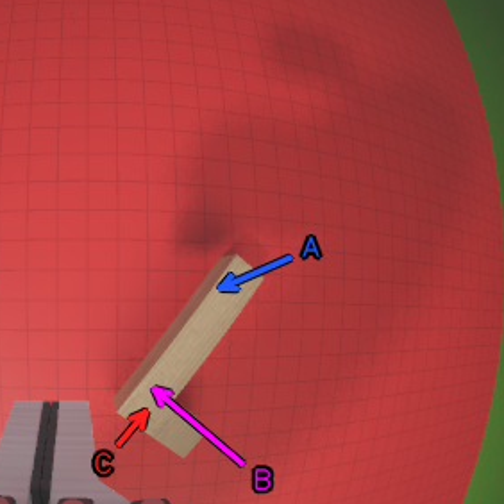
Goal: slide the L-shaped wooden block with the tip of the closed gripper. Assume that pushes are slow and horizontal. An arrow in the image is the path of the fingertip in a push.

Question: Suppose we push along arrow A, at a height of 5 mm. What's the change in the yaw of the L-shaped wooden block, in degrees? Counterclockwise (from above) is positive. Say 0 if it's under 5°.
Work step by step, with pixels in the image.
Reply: The push goes from (289, 258) to (221, 287).
In the image, it goes mostly left.
The center of mass is at (184, 359). Projected to the push's height, it's at (180, 356).
The push's line passes above the center of mass.
Pushing left, above the center of mass, turns it counterclockwise.
Answer: 18
